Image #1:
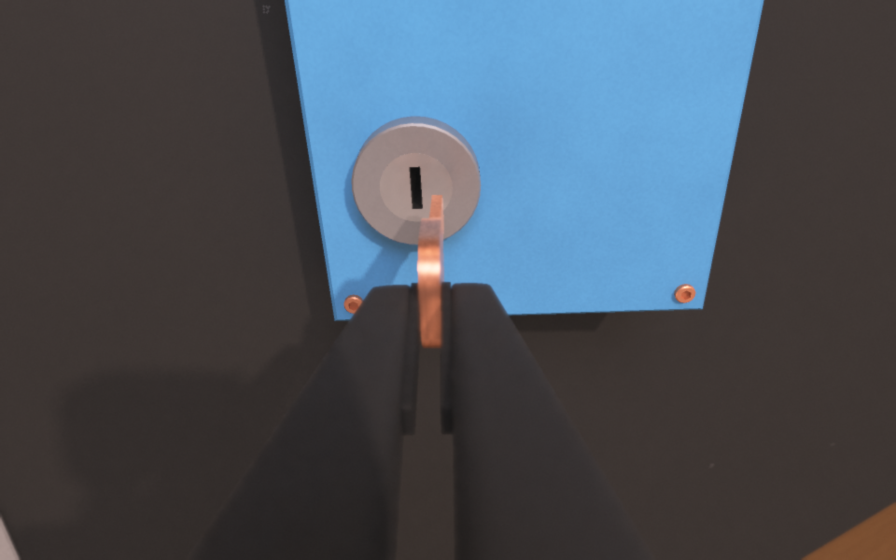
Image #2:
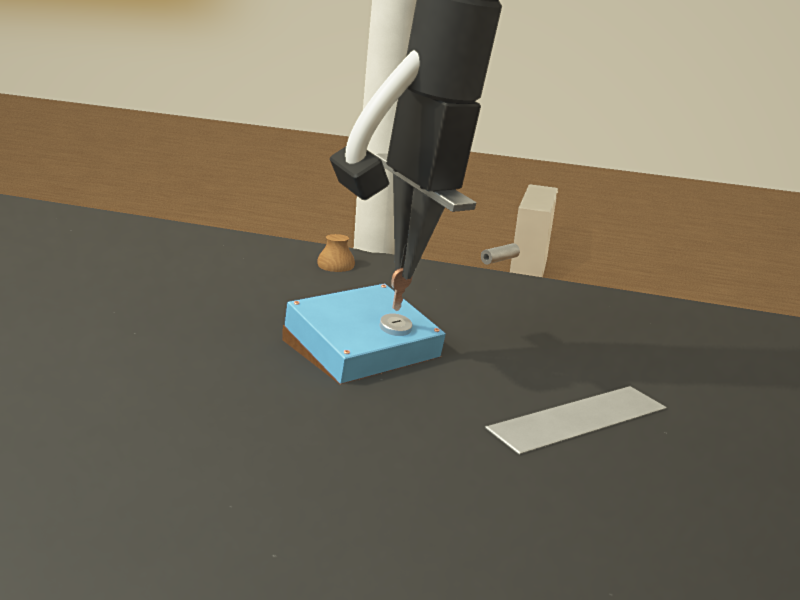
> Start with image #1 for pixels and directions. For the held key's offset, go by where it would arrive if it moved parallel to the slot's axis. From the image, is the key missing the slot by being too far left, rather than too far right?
No
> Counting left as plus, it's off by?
-4.8 mm
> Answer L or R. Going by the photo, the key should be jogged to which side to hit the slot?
L
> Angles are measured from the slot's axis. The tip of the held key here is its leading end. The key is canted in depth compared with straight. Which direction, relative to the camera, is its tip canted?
Away from the camera
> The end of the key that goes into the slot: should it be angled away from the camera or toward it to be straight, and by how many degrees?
Toward the camera, 3°
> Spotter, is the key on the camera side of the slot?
No
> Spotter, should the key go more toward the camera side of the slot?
Yes
